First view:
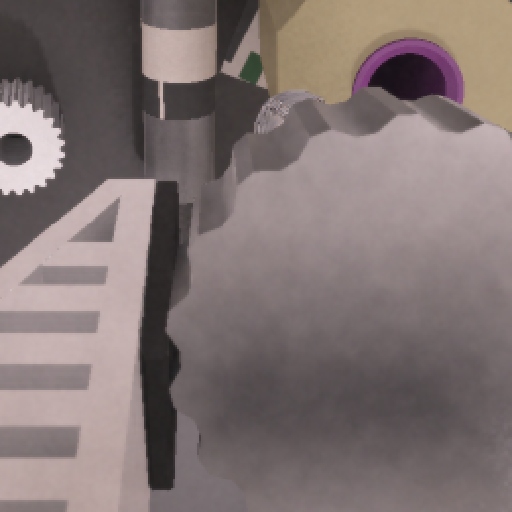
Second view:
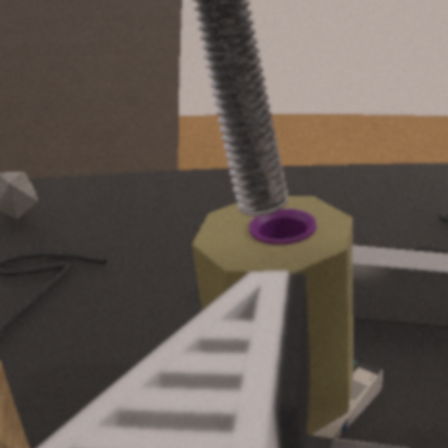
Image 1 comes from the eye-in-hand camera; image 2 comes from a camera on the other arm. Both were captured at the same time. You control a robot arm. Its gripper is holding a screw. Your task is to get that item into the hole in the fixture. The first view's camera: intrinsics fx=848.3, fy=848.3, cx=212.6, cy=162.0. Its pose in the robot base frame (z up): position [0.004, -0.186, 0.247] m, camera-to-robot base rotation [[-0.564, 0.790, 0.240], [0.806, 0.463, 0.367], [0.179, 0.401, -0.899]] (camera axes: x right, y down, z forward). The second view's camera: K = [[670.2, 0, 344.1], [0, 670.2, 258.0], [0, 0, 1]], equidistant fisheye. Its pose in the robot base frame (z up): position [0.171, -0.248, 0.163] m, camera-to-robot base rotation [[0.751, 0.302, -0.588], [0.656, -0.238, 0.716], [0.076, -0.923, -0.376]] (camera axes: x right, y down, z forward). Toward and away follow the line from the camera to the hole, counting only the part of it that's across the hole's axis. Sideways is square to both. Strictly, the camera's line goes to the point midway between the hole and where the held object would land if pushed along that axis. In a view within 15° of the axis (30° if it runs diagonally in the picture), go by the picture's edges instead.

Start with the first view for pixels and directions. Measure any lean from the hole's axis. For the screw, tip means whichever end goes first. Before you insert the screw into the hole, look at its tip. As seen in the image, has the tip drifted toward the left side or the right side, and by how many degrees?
The left side, 4 degrees
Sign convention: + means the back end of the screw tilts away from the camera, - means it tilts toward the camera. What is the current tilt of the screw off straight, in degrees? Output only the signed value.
-7
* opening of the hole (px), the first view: (408, 94)
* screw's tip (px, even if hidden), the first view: (294, 128)
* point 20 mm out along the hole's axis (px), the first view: (430, 122)
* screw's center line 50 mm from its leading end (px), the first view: (328, 195)
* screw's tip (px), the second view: (263, 205)
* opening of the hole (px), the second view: (282, 224)
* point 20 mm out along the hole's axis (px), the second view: (279, 172)
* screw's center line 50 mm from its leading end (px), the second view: (230, 45)
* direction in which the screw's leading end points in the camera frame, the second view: [0.14, 0.85, 0.51]
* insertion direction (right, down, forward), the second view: [0.01, 0.85, 0.53]
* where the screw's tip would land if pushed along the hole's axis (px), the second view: (268, 264)
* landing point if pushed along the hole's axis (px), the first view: (285, 98)
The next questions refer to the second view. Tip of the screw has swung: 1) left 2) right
2
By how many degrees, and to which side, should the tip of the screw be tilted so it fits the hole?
7° to the left
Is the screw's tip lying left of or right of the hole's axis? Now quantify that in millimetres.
left, 5.7 mm
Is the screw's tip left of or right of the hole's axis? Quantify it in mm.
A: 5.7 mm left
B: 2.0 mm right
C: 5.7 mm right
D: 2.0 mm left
A
